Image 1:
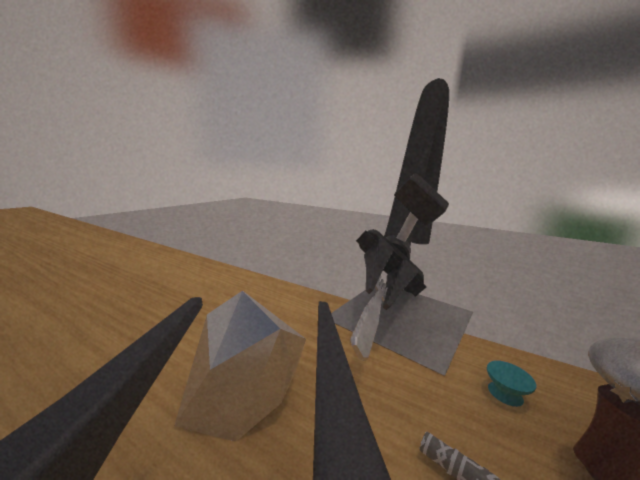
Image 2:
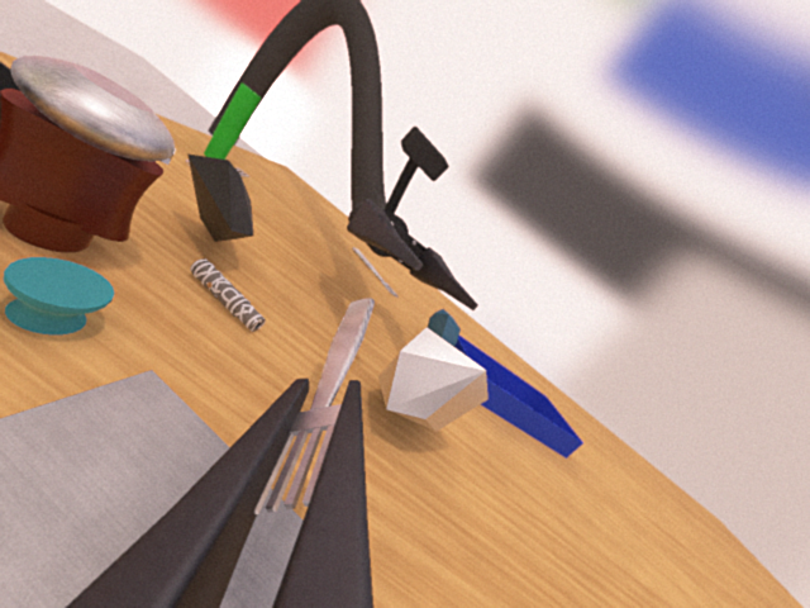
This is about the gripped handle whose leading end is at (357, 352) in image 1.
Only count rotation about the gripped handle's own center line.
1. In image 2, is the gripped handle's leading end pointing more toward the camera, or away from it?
Away

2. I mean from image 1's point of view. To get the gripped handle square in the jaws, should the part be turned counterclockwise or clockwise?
Counterclockwise

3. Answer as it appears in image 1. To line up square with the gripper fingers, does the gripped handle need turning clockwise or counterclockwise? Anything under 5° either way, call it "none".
Counterclockwise
